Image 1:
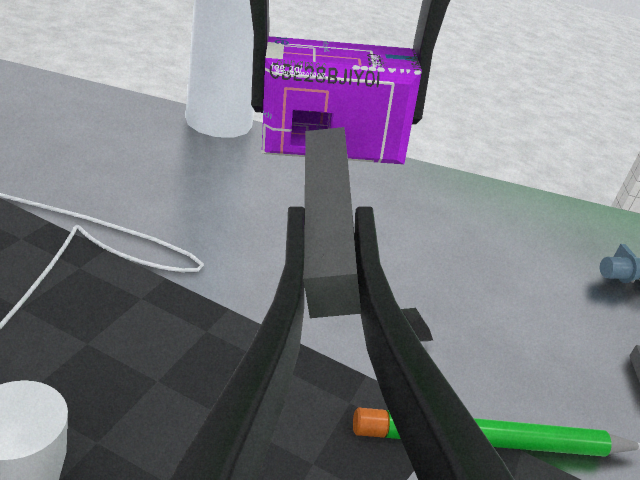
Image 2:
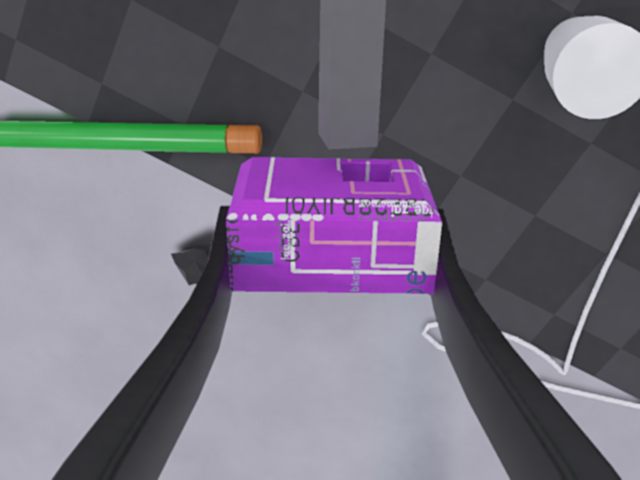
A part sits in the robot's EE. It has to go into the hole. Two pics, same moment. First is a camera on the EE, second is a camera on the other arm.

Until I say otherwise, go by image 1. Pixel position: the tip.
[327, 146]
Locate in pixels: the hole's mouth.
[310, 130]
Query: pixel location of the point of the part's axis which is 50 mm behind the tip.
[332, 293]
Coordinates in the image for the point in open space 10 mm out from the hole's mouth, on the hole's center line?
[310, 151]
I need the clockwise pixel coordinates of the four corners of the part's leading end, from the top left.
[305, 131], [344, 126], [347, 161], [310, 164]
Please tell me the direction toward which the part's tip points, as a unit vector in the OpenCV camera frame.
[-0.01, -0.59, 0.81]
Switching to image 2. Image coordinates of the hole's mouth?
[366, 171]
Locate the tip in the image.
[347, 139]
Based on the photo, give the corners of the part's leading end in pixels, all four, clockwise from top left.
[318, 133], [364, 130], [377, 146], [328, 149]
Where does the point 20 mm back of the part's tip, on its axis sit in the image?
[351, 21]
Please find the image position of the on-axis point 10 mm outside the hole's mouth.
[369, 116]
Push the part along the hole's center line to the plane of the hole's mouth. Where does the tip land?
[345, 169]
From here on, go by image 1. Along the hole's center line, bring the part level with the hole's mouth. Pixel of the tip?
[326, 134]
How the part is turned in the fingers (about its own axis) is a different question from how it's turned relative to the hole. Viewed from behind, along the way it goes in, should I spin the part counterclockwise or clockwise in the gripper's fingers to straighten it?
clockwise
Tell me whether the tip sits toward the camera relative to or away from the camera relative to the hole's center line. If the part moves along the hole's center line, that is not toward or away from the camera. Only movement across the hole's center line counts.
away
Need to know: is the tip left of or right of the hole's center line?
right
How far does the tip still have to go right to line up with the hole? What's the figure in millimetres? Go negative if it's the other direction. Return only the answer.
-3.6
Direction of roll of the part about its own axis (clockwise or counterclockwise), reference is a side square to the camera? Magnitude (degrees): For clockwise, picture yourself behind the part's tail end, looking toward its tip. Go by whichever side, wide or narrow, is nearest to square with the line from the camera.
counterclockwise, 4 degrees
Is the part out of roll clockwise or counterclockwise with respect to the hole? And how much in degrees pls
counterclockwise, 12 degrees
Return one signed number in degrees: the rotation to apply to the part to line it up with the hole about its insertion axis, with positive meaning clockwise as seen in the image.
12
